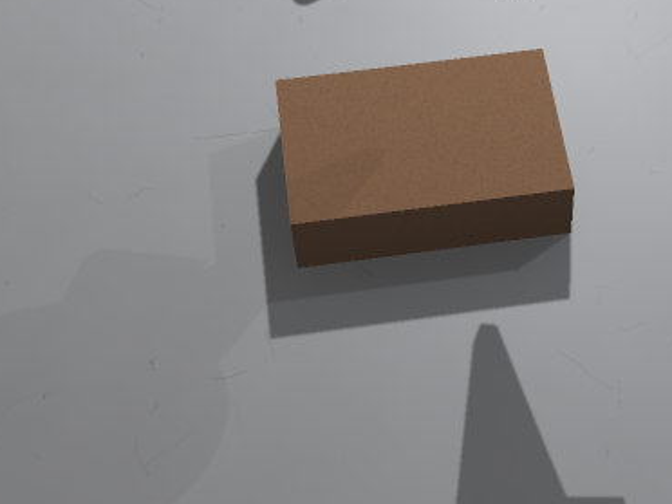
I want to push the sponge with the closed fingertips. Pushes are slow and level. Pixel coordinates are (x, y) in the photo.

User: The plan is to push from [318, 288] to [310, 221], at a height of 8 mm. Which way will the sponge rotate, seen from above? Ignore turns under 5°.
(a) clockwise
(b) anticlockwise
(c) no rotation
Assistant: a
